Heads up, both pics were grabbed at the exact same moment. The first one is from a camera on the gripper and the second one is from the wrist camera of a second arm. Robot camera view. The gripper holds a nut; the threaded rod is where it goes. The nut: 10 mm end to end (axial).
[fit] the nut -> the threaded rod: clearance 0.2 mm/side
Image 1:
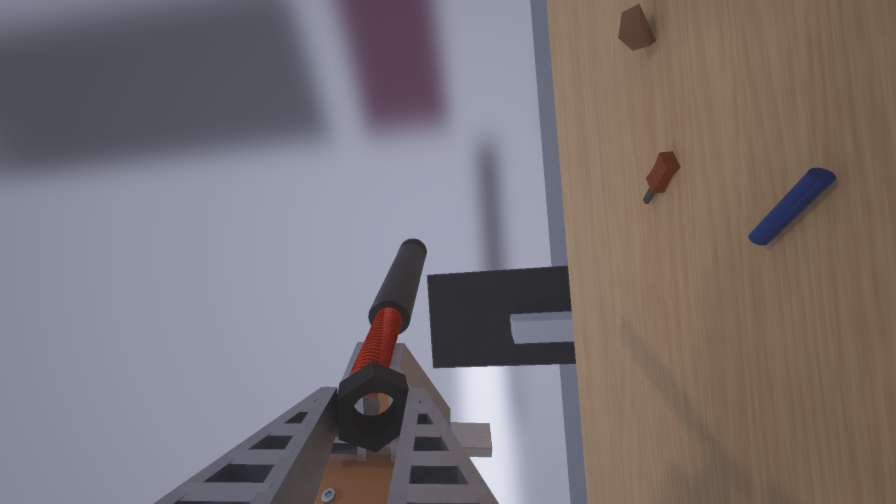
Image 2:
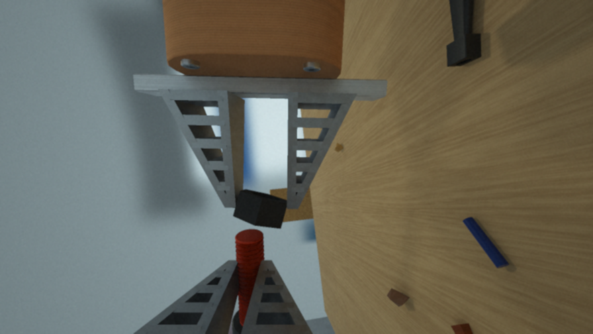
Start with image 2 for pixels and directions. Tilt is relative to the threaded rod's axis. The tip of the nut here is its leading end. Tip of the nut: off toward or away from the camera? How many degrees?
Toward, 11°
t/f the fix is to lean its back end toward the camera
true
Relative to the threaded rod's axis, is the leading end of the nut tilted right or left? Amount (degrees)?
Left, 18 degrees
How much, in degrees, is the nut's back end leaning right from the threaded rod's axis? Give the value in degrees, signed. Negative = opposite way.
18
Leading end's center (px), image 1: (373, 395)
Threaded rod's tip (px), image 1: (365, 383)
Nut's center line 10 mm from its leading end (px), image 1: (374, 414)
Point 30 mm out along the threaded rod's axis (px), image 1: (334, 471)
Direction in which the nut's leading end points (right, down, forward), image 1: [-0.25, -0.09, 0.96]
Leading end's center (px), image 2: (258, 219)
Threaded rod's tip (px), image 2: (249, 235)
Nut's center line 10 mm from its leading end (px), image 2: (265, 196)
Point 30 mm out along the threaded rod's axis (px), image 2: (246, 163)
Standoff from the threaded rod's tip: 6.3 mm
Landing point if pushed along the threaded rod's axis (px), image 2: (259, 234)
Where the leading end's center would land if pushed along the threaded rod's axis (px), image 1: (378, 381)
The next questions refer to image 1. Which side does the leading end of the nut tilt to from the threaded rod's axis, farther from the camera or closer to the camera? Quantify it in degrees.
Farther, 18 degrees
